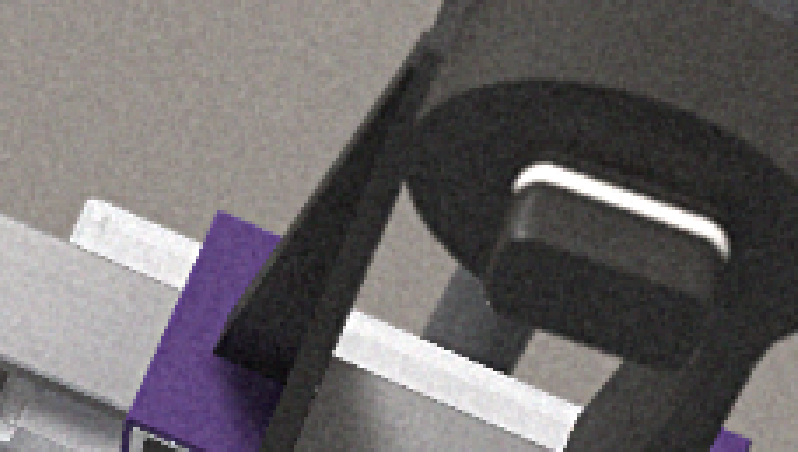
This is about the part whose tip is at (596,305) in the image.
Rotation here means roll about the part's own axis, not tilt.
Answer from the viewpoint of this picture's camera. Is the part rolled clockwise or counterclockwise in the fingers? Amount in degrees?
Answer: 5 degrees counterclockwise
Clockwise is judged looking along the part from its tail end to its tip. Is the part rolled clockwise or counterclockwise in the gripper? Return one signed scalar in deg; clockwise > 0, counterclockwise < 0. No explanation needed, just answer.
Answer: 5
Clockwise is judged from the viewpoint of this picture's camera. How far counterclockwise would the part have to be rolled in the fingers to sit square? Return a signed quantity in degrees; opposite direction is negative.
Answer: -5
